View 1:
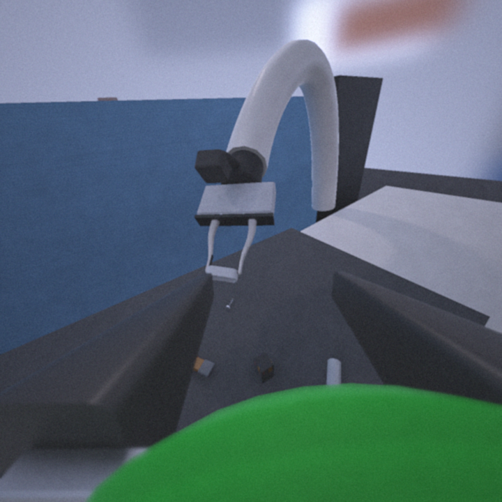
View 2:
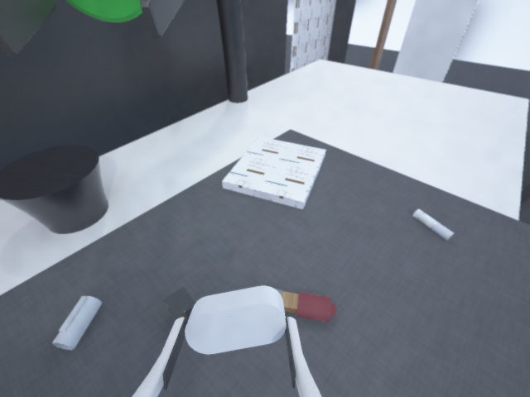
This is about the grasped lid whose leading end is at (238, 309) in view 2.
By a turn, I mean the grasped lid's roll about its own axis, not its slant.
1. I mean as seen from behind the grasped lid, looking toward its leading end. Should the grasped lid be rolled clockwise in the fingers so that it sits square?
Yes

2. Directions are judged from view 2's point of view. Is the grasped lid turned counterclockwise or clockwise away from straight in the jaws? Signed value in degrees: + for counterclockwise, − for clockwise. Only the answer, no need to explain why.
13

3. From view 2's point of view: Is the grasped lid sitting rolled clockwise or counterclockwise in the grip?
Counterclockwise
